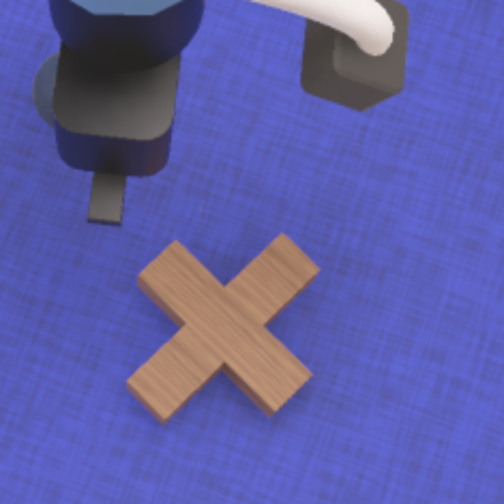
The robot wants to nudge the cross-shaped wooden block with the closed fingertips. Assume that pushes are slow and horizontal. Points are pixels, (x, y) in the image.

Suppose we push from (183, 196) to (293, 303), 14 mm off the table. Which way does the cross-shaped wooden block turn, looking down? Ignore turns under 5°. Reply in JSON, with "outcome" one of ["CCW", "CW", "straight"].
{"outcome": "CW"}
